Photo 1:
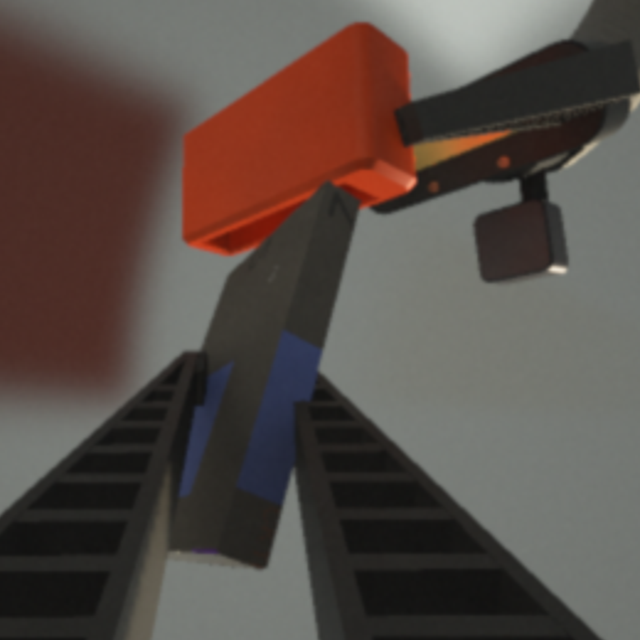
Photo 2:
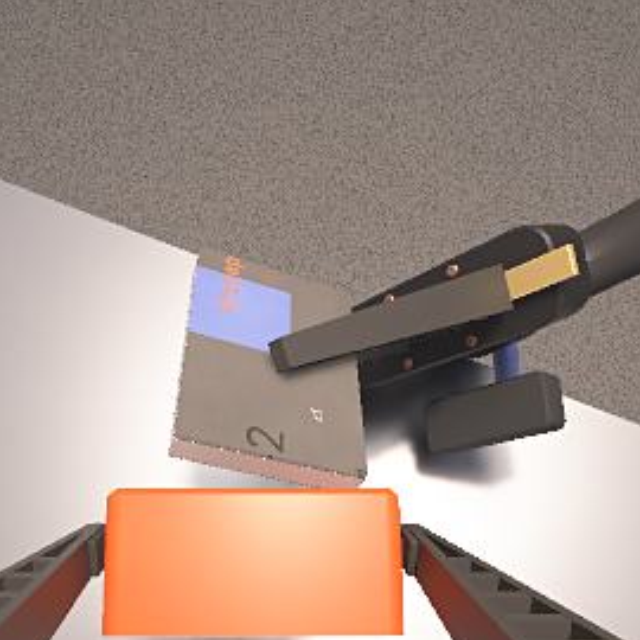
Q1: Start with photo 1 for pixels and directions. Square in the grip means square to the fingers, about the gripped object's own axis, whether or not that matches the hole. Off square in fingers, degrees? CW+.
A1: +27°
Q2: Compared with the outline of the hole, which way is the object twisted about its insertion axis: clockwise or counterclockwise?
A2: It's twisted counterclockwise.
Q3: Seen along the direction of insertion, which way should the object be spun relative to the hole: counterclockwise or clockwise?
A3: It should be spun clockwise.
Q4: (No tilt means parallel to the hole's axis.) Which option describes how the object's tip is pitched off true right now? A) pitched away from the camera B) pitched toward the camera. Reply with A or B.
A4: A
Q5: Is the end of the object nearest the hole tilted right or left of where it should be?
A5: right
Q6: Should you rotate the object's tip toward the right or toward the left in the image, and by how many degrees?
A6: Toward the left, 15°
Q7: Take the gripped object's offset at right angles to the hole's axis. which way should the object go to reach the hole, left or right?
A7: left
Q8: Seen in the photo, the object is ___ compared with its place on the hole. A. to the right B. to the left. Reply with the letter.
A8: A
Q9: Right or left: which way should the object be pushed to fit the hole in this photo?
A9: It should be pushed to the left.
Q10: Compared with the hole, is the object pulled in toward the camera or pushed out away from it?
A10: Pulled in
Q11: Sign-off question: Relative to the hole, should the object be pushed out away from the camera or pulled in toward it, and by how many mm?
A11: Out away from the camera, 10 mm
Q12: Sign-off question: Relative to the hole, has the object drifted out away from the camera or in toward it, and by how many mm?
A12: In toward the camera, 10 mm
